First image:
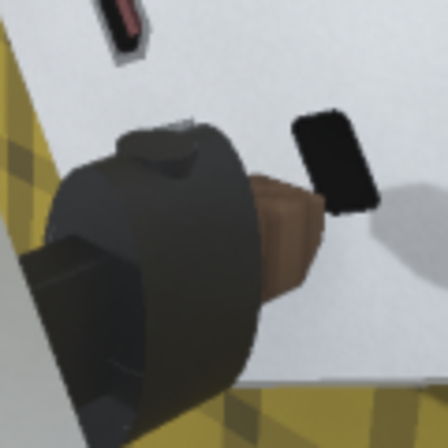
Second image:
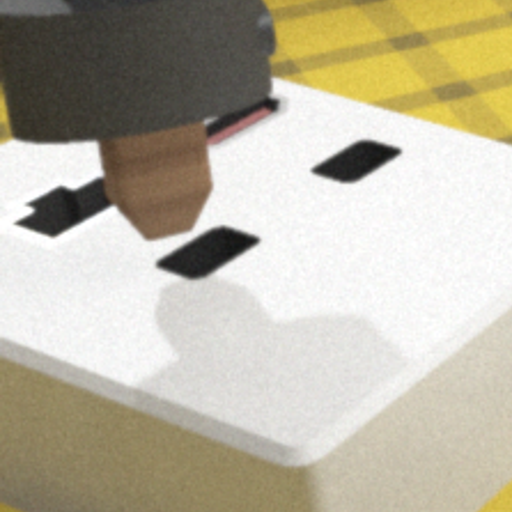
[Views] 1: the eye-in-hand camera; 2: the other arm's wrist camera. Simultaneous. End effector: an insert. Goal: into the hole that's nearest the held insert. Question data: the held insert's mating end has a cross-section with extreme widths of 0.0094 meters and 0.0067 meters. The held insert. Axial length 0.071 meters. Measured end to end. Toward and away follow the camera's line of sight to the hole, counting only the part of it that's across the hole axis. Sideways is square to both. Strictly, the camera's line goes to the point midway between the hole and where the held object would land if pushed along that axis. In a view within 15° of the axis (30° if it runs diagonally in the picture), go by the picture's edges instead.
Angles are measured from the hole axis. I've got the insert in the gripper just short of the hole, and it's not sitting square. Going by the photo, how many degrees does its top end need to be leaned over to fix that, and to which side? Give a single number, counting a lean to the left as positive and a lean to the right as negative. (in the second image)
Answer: 2°
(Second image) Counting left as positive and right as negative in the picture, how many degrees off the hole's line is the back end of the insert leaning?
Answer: -2°
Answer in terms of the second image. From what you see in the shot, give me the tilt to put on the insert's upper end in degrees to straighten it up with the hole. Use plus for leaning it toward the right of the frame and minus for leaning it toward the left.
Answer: -2°
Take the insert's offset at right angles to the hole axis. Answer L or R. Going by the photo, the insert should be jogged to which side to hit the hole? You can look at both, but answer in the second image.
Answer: R
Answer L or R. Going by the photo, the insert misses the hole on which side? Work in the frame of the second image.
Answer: L
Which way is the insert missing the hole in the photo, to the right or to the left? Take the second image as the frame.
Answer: It's missing it to the left.
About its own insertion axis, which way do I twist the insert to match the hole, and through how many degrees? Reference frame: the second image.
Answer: Counterclockwise, through 27 degrees.
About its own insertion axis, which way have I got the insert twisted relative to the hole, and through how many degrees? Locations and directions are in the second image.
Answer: Clockwise, through 27 degrees.
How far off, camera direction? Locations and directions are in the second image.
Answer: 1 mm too close to the camera.
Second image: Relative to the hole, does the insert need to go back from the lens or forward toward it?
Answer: Back from the lens, 1 mm.
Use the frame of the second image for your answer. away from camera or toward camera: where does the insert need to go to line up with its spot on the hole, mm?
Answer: away from camera, 1 mm
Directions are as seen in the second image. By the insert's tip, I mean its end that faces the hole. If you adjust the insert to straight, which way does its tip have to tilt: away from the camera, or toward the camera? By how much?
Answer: Away from the camera, 4 degrees
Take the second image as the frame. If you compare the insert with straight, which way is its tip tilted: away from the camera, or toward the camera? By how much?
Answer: Toward the camera, 4 degrees
